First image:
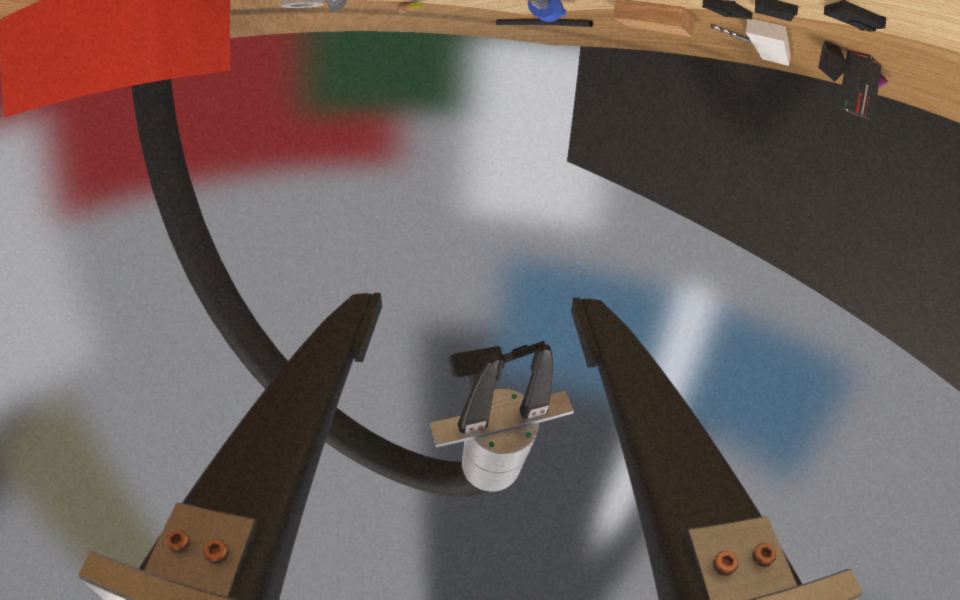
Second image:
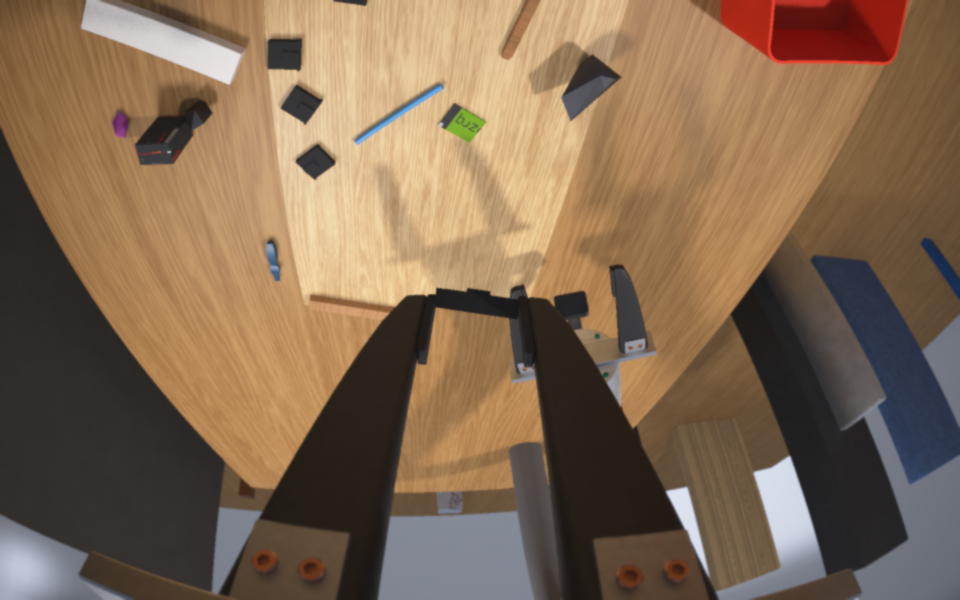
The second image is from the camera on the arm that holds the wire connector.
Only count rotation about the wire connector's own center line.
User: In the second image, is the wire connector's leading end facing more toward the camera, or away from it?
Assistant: away
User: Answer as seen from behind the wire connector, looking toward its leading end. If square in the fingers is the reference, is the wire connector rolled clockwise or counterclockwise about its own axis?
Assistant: clockwise
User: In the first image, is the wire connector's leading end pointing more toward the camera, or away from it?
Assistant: toward
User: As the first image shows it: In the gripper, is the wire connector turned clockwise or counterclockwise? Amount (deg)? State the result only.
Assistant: counterclockwise, 6.9°
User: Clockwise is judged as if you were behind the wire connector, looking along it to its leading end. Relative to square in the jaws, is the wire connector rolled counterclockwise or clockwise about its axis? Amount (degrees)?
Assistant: clockwise, 6.9°
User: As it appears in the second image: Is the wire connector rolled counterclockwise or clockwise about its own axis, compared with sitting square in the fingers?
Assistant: clockwise
